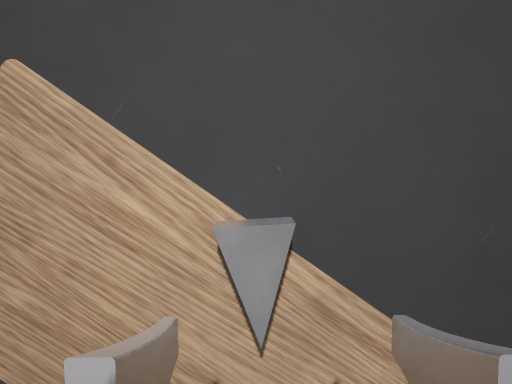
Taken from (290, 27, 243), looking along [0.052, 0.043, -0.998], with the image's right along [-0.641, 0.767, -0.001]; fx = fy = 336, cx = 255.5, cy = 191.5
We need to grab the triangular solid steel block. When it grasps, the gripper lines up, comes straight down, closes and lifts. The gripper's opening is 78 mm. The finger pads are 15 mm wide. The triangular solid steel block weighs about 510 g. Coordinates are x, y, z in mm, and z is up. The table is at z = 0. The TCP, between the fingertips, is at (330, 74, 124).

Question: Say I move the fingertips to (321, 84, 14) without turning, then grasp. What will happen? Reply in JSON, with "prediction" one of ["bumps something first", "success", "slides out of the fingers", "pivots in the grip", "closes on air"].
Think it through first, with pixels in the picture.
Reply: Open fingertips: (234, 258) and (347, 257)
Their height above the table: 14 mm
Way in: a finger hits the triangular solid steel block at (230, 273).
Answer: {"prediction": "bumps something first"}

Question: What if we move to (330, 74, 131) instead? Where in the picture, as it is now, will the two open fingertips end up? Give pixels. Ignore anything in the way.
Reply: (172, 347) and (401, 345)

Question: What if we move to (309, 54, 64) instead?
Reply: (198, 230) and (344, 228)

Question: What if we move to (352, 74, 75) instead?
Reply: (172, 322) and (324, 321)

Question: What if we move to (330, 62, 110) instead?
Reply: (162, 300) and (355, 298)

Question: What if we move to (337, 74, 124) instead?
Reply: (165, 350) and (378, 349)

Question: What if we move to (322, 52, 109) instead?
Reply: (156, 270) and (348, 268)
